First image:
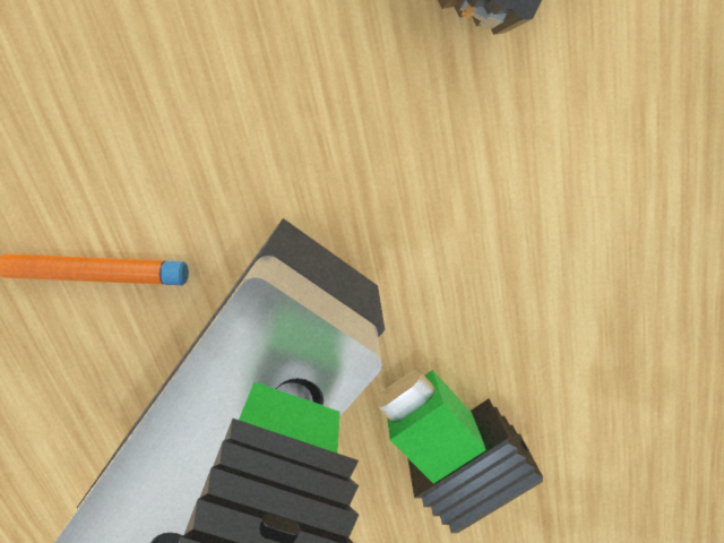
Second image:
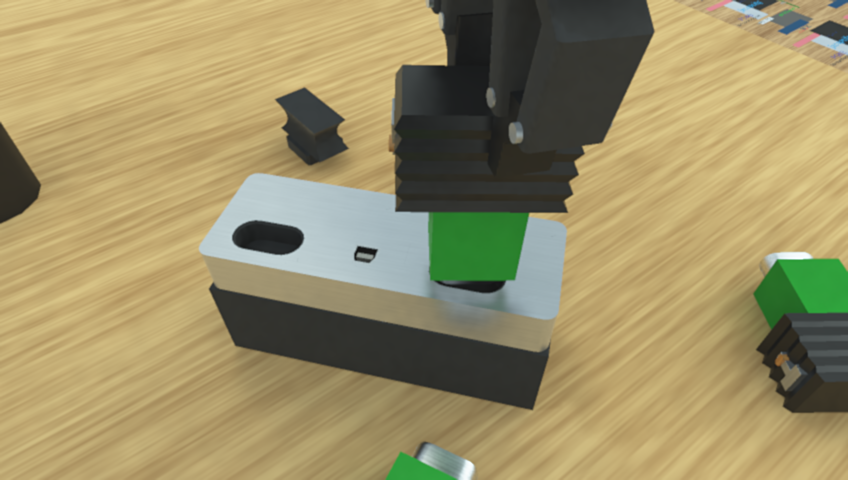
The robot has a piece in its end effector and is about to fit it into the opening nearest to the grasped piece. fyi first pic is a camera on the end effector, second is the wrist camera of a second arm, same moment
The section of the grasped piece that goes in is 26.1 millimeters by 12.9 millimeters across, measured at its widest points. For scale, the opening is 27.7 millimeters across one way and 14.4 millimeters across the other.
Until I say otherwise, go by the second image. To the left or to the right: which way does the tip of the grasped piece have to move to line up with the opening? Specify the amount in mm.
0.1 mm right
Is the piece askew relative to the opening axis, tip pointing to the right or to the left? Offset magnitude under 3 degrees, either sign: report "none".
none
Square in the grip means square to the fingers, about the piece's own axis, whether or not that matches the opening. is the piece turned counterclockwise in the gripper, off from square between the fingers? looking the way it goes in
no
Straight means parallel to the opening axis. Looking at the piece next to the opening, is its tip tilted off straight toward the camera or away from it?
Its tip is tilted off toward the camera.
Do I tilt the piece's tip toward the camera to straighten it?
No.
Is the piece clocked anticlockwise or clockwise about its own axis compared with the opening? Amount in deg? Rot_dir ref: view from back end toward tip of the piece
14.9 degrees anticlockwise
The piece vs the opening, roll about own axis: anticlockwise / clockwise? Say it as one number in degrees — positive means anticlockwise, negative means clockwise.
14.9
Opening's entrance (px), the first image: (286, 413)
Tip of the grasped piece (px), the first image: (286, 414)
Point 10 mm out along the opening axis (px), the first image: (282, 434)
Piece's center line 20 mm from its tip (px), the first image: (275, 457)
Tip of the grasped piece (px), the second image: (467, 272)
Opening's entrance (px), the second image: (467, 273)
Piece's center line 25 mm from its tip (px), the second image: (473, 223)
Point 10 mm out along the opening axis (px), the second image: (468, 255)
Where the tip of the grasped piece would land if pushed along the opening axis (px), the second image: (467, 273)
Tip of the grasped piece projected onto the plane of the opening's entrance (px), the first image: (286, 413)
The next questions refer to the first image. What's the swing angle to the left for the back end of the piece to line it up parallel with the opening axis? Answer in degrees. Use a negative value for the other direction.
-1.3
